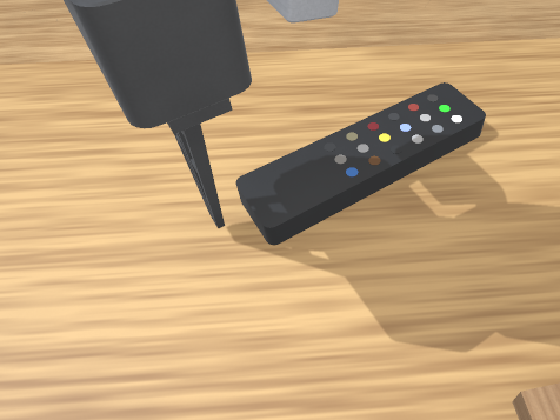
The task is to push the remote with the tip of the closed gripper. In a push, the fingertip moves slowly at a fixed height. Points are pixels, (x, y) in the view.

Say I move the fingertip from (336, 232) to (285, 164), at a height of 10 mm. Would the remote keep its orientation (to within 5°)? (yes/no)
no
